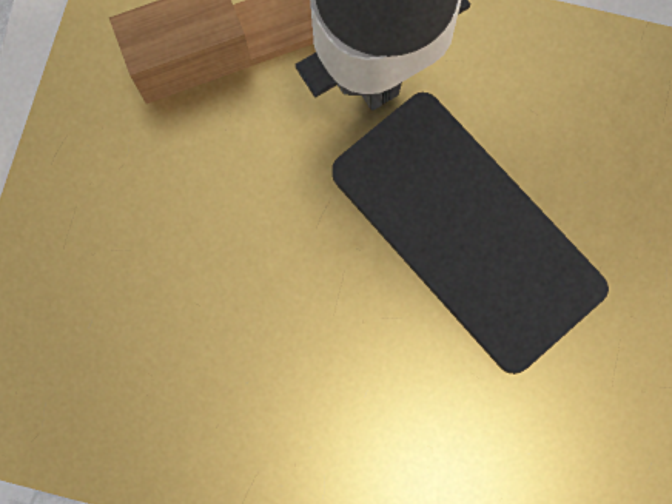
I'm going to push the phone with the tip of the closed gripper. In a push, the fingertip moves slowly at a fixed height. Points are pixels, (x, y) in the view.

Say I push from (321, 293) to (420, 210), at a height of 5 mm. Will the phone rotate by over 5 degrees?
Yes.
